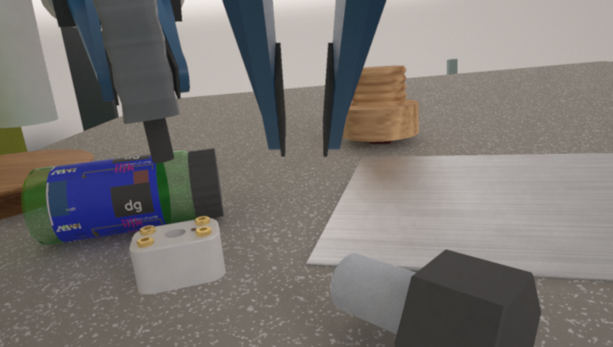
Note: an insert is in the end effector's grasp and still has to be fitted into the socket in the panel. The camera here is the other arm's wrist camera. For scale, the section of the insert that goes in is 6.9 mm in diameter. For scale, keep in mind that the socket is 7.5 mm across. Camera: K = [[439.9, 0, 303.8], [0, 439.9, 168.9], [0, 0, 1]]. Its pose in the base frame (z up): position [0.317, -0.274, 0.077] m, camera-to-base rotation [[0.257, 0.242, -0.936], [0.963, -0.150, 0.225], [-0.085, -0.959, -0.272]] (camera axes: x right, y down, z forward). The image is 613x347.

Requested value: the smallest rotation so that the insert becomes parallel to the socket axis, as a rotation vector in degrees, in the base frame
[-3, 0, 0]
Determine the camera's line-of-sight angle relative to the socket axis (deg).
68°
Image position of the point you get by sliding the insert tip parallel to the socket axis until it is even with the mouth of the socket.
[178, 243]
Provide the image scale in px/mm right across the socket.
2.9
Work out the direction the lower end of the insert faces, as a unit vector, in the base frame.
[-0.01, 0.05, -1.00]
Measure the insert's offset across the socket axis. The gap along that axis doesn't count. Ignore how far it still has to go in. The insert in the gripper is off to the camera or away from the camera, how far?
To the camera, 9.8 mm.
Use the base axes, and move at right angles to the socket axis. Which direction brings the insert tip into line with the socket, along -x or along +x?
-x
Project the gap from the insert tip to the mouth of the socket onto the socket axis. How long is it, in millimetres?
29.2 mm
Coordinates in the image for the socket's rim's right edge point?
[185, 231]
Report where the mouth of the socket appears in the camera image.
[175, 233]
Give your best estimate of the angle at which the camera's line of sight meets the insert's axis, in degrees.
77°
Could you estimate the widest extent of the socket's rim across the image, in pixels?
22 px
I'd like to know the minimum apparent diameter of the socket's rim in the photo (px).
8 px
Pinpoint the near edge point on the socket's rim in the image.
[175, 237]
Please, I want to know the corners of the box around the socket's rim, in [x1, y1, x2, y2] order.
[164, 229, 185, 237]
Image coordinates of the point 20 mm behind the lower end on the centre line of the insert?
[149, 97]
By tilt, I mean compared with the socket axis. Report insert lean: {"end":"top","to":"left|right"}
{"end":"top","to":"left"}
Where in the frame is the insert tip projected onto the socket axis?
[160, 154]
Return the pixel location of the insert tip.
[163, 160]
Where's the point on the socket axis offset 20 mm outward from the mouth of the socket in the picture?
[165, 180]
